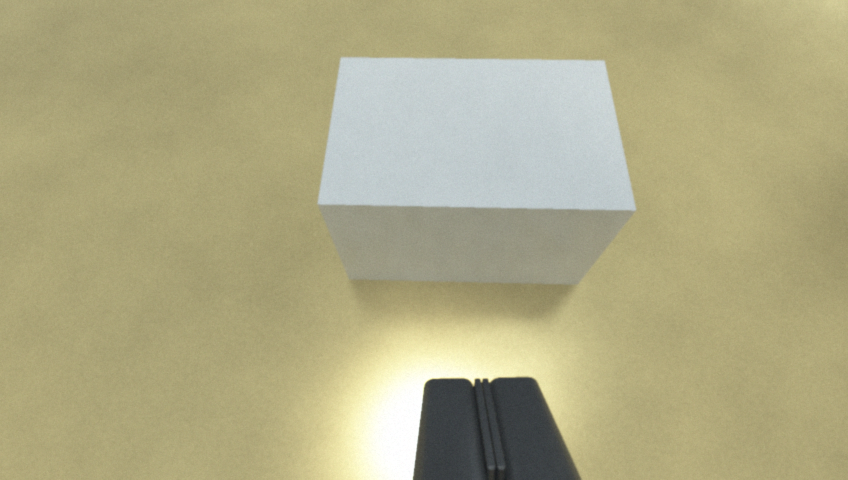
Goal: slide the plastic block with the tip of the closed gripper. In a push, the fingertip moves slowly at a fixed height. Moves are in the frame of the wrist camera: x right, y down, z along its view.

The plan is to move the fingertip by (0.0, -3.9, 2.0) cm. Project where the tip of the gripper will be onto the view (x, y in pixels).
(468, 228)

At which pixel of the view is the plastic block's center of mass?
(466, 178)

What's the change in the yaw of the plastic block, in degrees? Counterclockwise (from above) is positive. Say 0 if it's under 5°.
0
